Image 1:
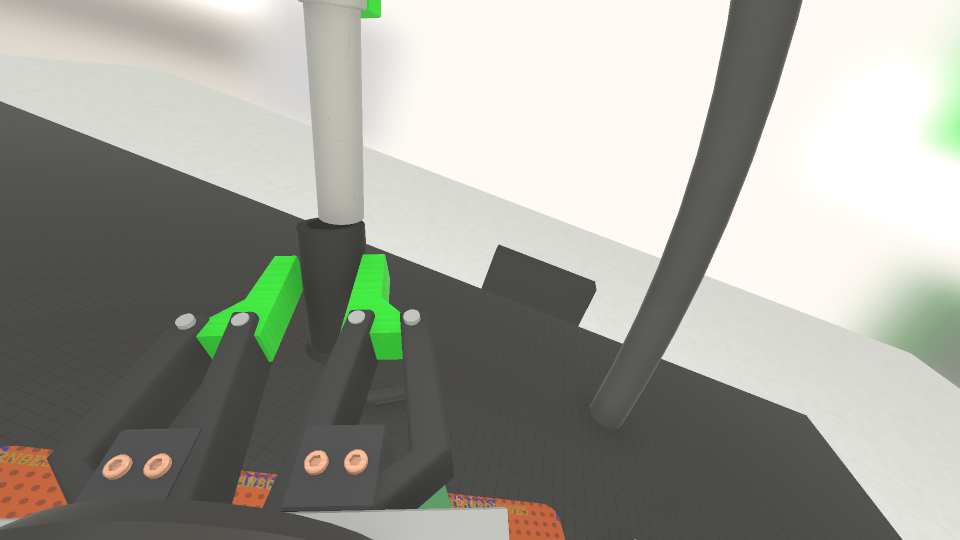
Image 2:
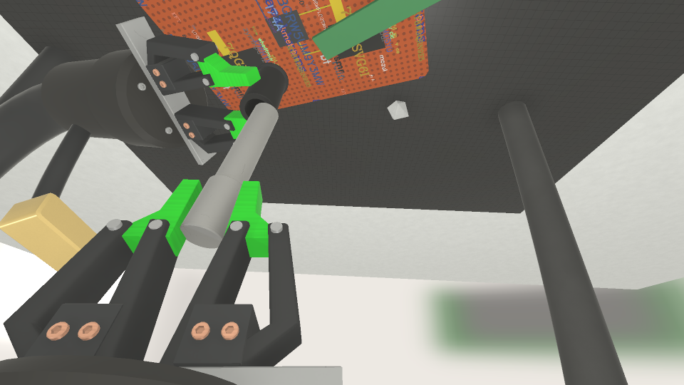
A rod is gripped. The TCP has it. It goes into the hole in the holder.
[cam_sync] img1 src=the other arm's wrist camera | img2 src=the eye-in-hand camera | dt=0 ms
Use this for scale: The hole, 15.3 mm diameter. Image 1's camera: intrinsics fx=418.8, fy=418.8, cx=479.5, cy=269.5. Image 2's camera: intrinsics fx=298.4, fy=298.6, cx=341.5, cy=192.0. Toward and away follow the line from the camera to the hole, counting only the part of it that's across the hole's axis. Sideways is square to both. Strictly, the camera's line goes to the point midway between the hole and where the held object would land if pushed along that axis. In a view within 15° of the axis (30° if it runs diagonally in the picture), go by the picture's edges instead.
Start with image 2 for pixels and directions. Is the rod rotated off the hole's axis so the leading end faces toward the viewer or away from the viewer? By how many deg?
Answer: Toward, 9°
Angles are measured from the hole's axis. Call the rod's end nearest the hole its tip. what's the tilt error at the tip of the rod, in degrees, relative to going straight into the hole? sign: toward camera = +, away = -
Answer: +9°
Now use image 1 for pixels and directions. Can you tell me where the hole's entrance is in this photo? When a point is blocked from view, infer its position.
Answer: (330, 223)
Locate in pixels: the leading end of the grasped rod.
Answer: (341, 216)
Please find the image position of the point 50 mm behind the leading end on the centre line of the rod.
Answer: (334, 52)
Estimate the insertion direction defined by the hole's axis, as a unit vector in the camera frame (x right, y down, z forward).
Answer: [-0.03, 0.94, 0.35]
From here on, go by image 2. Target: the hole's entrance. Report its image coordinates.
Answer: (257, 110)
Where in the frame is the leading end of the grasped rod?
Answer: (266, 113)
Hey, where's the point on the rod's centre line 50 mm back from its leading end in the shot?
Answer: (236, 170)
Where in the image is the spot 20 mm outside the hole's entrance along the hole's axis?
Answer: (249, 127)
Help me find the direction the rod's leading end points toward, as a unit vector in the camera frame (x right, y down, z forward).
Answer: [0.14, -0.74, 0.65]
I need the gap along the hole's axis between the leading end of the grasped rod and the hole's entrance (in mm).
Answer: 1.4 mm
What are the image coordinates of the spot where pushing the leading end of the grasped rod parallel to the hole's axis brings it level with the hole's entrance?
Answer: (266, 112)
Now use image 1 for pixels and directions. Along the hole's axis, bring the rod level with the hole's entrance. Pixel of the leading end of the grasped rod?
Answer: (341, 220)
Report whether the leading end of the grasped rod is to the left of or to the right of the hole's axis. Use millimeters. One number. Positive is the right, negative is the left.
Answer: 3.6
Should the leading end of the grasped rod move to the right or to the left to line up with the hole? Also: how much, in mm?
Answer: Left, 3.6 mm
